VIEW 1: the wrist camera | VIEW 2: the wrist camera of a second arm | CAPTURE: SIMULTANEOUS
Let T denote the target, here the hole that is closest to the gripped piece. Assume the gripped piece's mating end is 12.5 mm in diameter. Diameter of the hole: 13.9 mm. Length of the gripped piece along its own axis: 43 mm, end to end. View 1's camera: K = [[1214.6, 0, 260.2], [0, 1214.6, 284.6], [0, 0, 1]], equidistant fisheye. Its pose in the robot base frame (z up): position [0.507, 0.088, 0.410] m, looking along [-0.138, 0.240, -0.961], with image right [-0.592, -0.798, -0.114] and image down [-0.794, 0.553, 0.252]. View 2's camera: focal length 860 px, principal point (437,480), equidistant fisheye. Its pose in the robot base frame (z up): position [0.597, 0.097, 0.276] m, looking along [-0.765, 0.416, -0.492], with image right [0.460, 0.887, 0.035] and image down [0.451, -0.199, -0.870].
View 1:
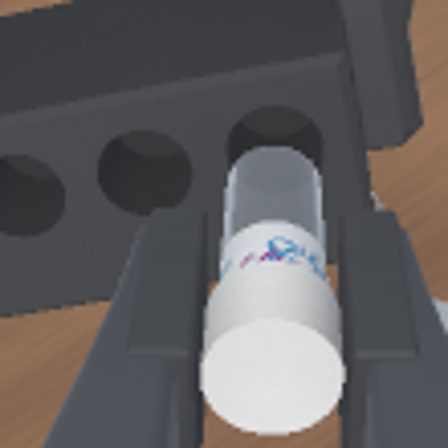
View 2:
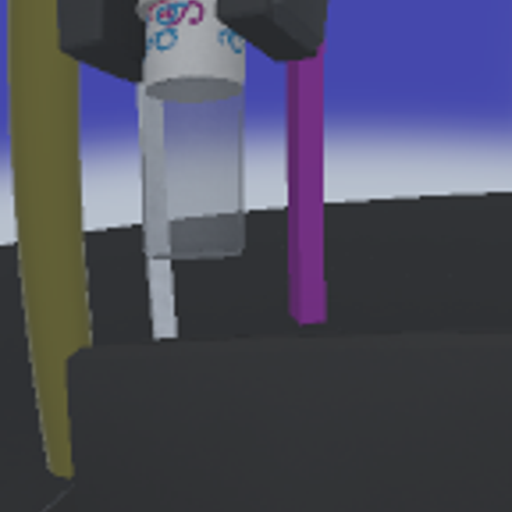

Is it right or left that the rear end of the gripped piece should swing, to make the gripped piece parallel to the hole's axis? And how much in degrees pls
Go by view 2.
0°
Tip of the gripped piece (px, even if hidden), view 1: (273,184)
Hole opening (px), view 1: (275,150)
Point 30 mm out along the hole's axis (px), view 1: (274,260)
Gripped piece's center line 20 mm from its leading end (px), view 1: (273,262)
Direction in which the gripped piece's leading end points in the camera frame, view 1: [0.01, -0.54, 0.84]
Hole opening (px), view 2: (194,339)
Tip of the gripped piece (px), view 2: (193,255)
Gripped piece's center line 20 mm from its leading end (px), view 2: (193,98)
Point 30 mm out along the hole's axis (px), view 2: (192,101)
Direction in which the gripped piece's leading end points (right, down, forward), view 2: [0.01, 0.98, 0.19]
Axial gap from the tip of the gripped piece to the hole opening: 10.4 mm
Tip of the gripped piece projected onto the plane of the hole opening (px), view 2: (195,339)
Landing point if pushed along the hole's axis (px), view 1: (274,150)
